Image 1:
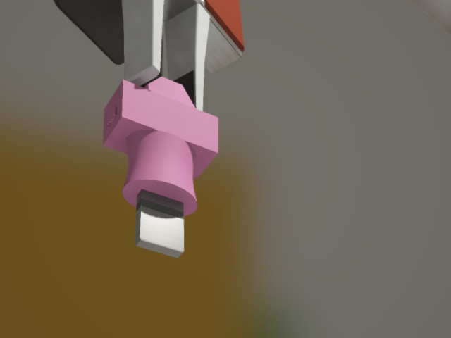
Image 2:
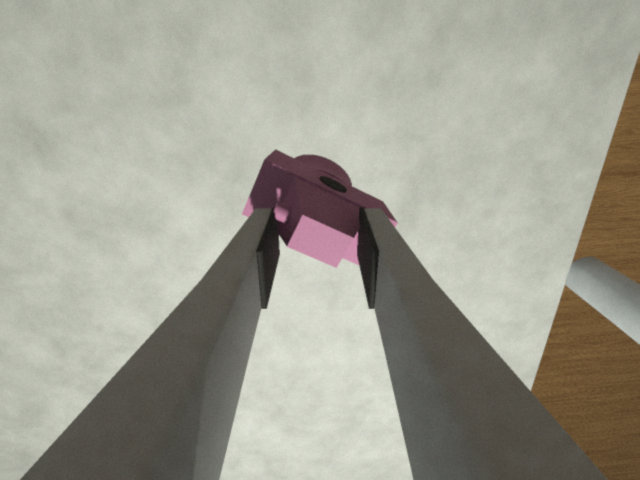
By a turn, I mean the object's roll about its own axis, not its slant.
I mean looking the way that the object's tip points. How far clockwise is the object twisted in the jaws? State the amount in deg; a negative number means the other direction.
26
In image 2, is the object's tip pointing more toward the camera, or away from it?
Away
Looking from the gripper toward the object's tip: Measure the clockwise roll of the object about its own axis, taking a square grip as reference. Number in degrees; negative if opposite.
26
